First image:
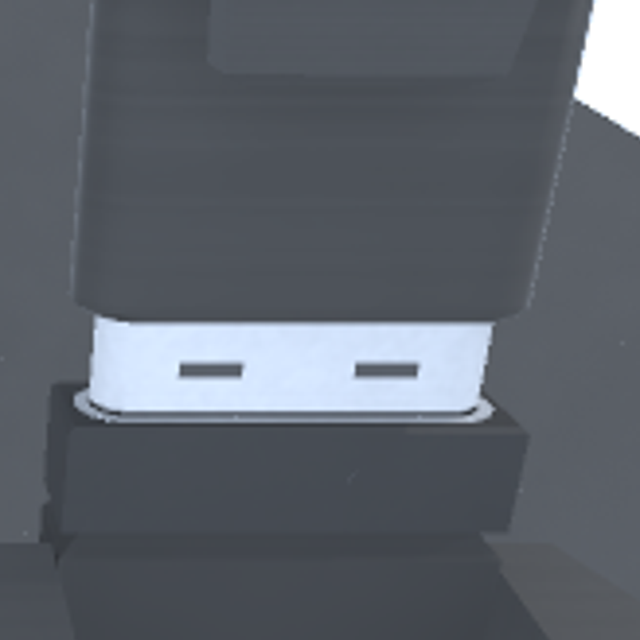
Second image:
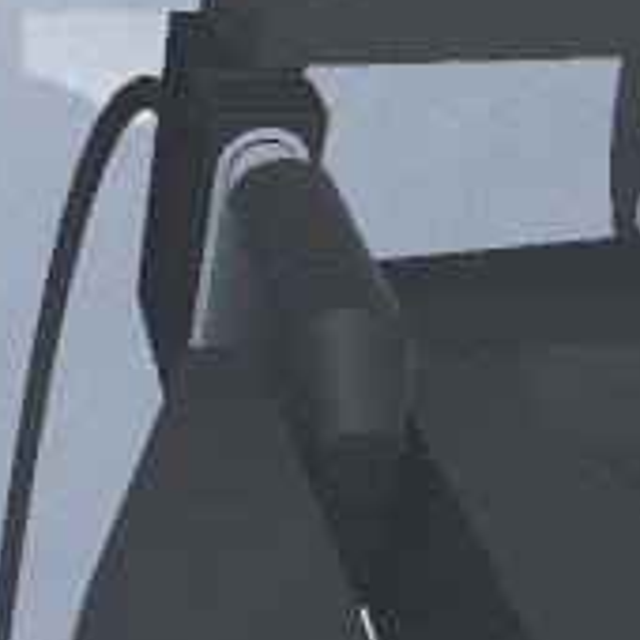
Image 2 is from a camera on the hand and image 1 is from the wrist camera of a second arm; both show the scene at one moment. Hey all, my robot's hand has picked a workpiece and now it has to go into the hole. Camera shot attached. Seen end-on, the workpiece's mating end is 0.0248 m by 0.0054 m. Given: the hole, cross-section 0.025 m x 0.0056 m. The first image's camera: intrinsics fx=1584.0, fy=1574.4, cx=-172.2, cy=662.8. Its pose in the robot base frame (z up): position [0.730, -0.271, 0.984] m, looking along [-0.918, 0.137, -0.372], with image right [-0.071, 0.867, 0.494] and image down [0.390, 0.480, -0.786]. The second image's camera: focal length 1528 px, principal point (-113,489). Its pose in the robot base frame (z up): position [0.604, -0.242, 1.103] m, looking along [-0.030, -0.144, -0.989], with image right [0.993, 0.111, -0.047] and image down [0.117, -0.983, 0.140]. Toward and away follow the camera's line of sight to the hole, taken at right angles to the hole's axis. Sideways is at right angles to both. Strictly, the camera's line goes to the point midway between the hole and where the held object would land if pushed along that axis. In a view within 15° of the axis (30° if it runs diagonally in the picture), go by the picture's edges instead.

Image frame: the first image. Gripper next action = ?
It's lined up and straight, so push it straight in.
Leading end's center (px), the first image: (281,401)
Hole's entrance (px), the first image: (281,403)
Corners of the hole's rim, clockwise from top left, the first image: (85,389), (456,389), (487,418), (97,418)
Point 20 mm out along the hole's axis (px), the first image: (328,78)
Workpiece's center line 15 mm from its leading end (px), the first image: (315,162)
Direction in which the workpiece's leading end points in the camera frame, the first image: [0.00, 0.88, 0.47]
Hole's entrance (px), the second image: (244,278)
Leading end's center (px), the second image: (244,280)
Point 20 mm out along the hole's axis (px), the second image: (295,416)
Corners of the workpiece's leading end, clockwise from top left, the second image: (232,143), (302,143), (255,401), (193,401)
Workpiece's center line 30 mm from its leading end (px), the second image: (324,503)
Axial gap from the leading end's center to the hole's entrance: 0.2 mm
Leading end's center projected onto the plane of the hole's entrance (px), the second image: (244,278)
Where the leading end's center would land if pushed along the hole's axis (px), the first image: (280,403)
